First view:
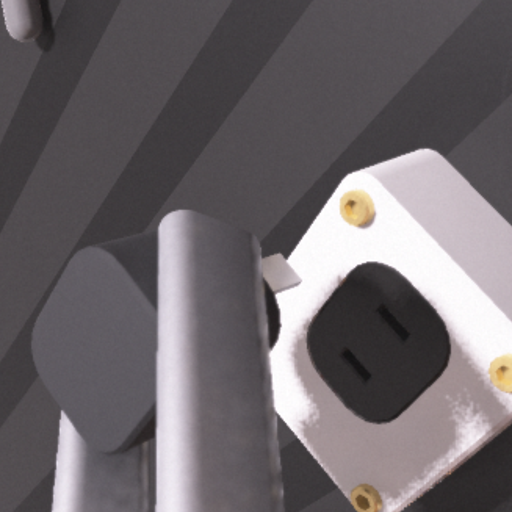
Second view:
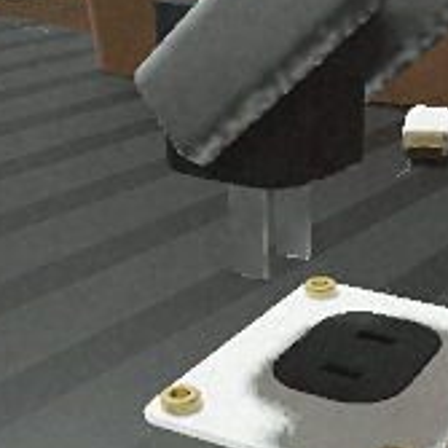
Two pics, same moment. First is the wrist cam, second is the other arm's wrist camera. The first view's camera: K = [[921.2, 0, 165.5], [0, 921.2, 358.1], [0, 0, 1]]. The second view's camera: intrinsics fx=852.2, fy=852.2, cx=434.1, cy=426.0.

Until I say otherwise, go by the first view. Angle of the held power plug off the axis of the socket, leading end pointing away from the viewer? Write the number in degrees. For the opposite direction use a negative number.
5
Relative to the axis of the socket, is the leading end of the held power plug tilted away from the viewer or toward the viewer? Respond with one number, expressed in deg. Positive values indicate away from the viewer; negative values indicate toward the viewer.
5
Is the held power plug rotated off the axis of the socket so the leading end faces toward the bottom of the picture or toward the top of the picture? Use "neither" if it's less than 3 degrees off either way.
neither
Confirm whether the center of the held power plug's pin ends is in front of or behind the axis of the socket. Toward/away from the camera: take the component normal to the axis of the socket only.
Behind
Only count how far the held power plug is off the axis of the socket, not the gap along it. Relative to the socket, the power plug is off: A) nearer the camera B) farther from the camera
B
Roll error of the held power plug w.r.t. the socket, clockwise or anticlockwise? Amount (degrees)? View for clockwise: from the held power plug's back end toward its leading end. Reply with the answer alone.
2 degrees clockwise
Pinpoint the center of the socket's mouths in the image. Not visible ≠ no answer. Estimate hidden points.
[373, 345]
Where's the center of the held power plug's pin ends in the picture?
[271, 292]
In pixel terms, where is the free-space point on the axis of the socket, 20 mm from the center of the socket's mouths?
[301, 384]
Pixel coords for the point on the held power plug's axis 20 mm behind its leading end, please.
[194, 320]
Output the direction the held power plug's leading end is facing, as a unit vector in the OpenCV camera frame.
[0.69, -0.27, 0.67]
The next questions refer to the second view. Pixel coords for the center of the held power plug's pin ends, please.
[273, 266]
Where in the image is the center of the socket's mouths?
[359, 353]
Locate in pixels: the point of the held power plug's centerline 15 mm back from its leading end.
[270, 177]
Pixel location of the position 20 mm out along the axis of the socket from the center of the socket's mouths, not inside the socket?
[356, 244]
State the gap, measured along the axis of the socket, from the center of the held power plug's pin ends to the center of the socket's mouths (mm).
12.4
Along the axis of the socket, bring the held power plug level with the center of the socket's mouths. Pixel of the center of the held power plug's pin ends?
[278, 329]
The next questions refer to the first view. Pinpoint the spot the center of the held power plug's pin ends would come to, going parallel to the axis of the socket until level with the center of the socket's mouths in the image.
[315, 273]
